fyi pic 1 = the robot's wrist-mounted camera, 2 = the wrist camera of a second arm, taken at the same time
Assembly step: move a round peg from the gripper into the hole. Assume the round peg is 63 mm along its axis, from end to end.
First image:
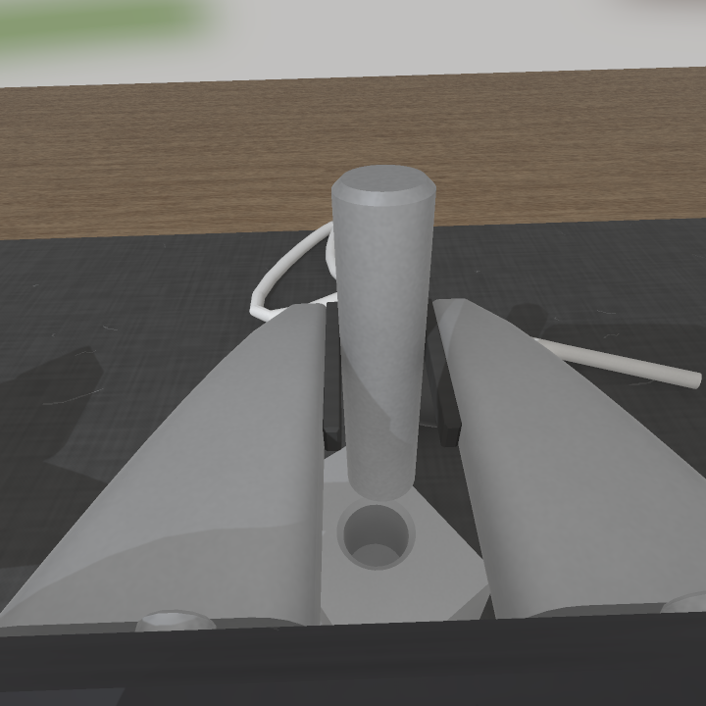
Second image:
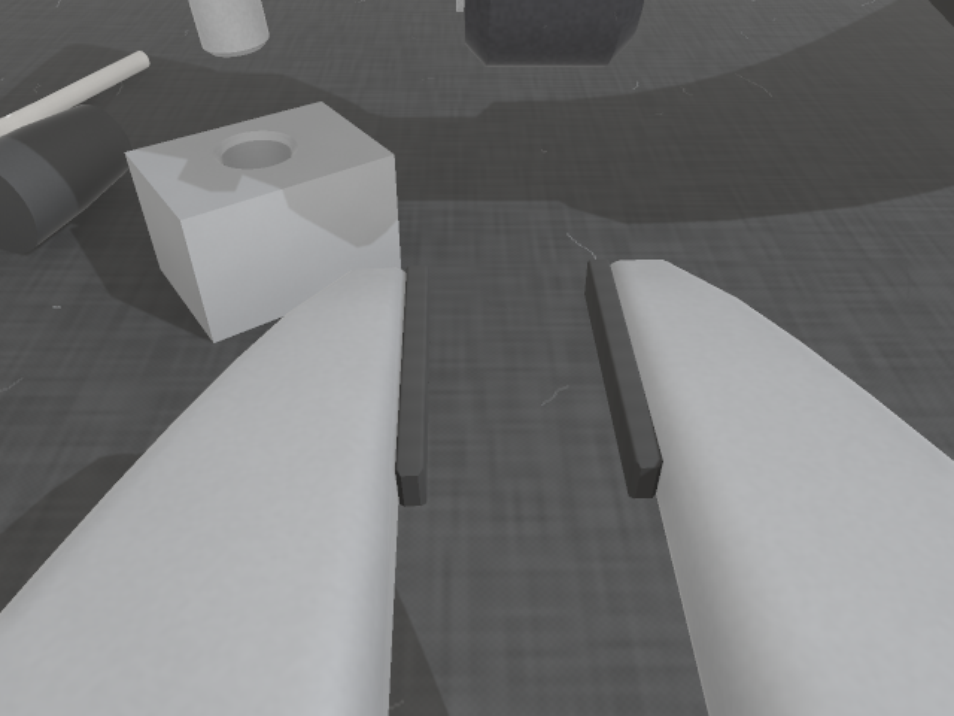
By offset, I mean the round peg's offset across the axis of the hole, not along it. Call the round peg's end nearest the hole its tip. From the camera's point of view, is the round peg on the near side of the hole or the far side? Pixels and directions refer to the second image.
The far side.
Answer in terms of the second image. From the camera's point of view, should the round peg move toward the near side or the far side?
Toward the near side.
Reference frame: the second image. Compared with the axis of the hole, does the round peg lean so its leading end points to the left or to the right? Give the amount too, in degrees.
Right, 5 degrees
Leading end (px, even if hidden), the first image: (381, 477)
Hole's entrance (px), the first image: (376, 530)
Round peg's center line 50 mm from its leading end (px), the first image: (382, 267)
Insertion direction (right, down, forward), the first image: [0.02, 0.74, 0.68]
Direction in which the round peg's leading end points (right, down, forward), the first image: [0.03, 0.79, 0.61]
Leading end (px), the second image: (237, 46)
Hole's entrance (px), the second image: (255, 149)
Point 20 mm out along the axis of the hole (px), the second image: (239, 64)
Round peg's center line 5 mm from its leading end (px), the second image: (231, 23)
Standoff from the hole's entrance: 23.4 mm
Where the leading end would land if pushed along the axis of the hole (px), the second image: (256, 147)
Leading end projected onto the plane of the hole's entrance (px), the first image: (379, 530)
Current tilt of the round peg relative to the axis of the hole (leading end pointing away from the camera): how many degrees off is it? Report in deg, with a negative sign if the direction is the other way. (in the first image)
-5
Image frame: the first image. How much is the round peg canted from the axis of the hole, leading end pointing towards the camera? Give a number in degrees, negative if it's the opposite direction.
5
